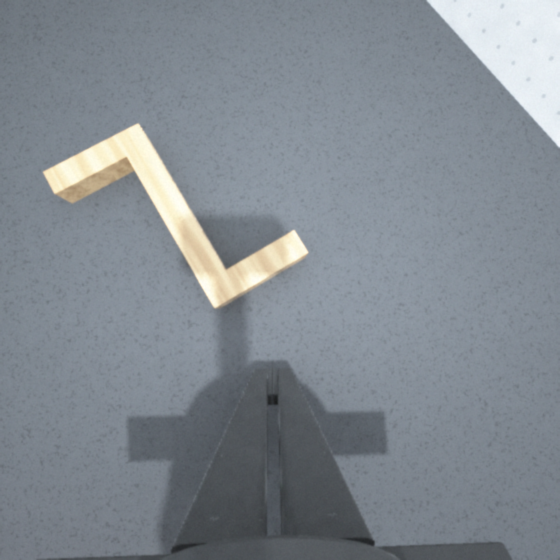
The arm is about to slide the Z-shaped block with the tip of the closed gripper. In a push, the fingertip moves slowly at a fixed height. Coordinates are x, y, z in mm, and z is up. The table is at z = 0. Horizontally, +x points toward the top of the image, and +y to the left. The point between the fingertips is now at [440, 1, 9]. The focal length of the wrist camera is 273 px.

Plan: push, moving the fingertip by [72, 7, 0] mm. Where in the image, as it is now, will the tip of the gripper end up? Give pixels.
[259, 239]

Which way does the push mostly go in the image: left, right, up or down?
up

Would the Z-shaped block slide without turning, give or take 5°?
No.

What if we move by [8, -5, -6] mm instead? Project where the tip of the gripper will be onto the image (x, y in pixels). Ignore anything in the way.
[281, 354]
